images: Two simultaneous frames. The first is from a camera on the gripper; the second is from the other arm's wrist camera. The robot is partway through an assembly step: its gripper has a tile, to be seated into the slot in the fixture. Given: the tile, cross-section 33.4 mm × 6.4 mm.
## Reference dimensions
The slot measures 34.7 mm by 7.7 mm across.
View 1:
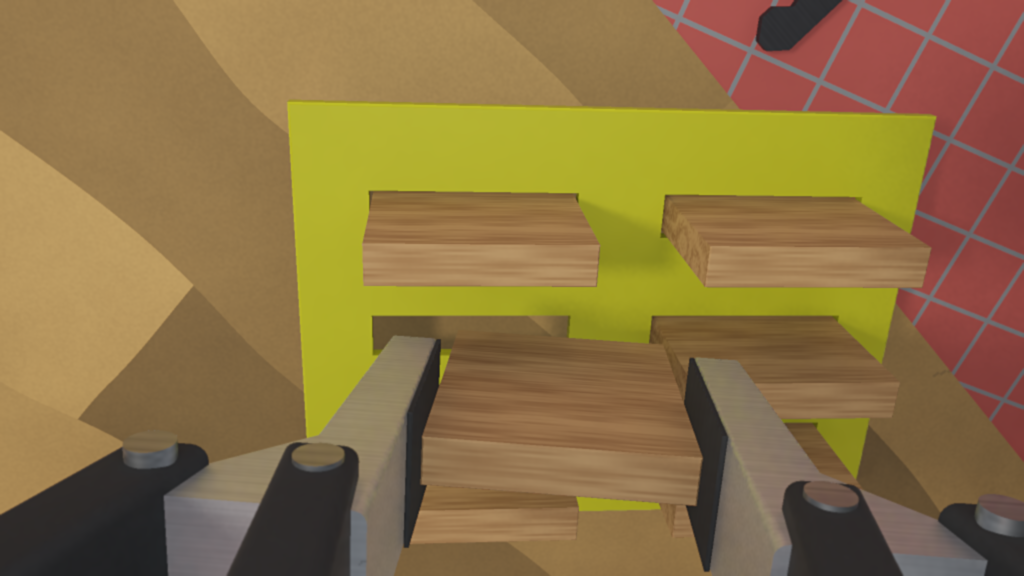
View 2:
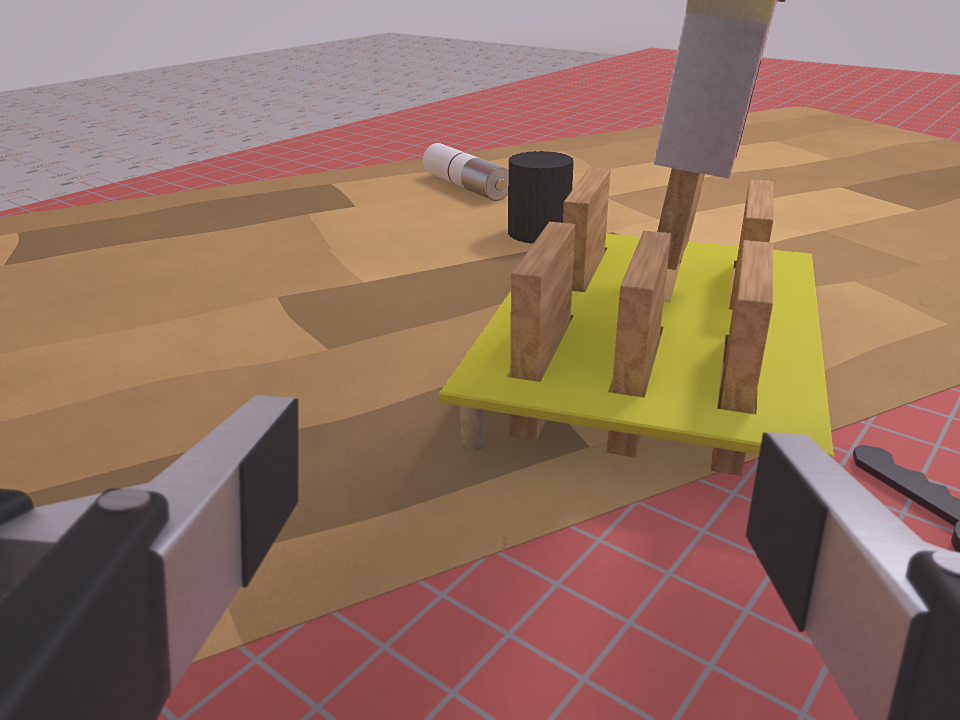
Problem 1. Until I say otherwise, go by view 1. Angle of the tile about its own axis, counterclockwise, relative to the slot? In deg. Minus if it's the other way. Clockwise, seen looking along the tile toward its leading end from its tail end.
-1

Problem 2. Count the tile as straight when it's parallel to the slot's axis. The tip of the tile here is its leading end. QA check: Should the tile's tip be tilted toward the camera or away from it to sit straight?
The tip should be tilted 8° toward the camera.

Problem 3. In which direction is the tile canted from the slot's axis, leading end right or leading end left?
Right

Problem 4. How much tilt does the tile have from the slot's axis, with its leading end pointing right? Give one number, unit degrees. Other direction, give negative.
6
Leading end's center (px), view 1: (558,355)
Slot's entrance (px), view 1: (471,335)
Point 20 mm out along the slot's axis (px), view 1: (477,390)
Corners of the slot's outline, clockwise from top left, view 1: (371,315), (570,315), (567,354), (372,355)
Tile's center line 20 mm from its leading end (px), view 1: (559,403)
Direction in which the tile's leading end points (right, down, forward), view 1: [0.05, -0.27, 0.96]
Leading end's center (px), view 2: (670,252)
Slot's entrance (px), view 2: (662,275)
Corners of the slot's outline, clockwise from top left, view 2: (656,252), (682,255), (670,302), (640,298)
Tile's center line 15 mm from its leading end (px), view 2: (683,195)
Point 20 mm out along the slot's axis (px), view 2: (670,206)
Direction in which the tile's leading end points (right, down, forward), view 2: [-0.14, 0.91, 0.39]
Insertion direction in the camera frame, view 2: [0.01, 0.87, 0.48]
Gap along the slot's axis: 12.2 mm
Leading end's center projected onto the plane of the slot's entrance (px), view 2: (665,296)
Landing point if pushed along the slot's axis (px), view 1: (549,324)
